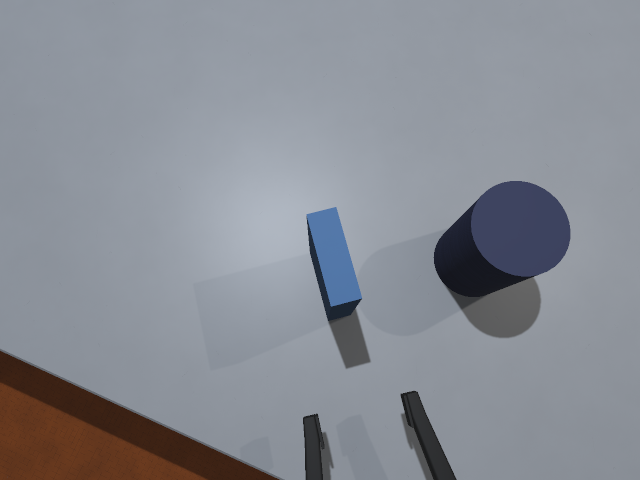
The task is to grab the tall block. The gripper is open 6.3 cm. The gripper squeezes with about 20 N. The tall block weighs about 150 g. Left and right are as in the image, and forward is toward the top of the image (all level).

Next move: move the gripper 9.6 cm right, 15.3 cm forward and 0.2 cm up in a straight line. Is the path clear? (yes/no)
no
